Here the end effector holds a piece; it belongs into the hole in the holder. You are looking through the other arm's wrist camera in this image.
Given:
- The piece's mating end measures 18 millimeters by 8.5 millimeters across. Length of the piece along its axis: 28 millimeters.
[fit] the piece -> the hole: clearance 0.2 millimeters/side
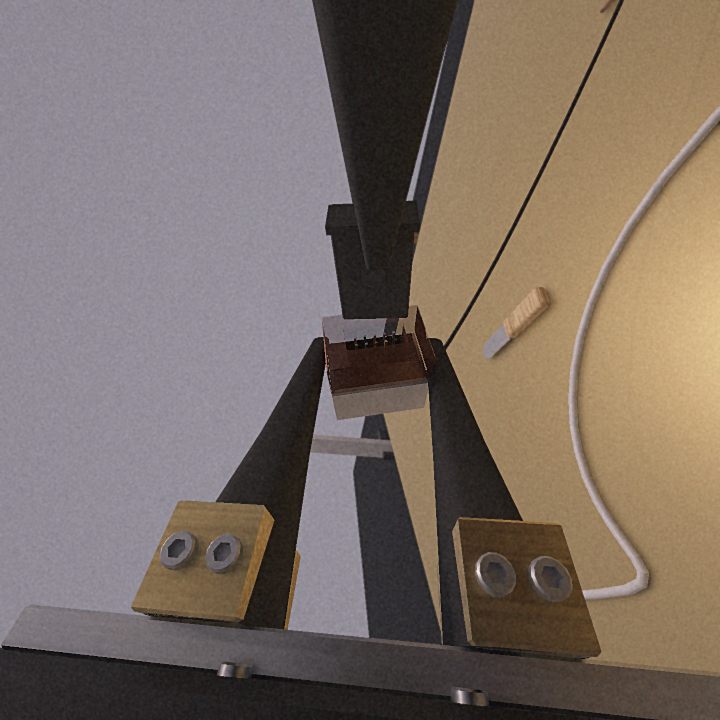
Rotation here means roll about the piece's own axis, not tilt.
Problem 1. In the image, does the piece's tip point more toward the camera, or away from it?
Away
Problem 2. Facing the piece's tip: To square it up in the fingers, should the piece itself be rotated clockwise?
Yes
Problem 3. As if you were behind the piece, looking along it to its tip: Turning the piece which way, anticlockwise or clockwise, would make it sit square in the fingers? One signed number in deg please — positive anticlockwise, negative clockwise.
9
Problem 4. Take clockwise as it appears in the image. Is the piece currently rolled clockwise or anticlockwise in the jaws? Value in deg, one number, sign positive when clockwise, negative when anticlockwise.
9
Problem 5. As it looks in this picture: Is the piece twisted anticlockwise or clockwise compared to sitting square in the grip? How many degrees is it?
Clockwise, 9°
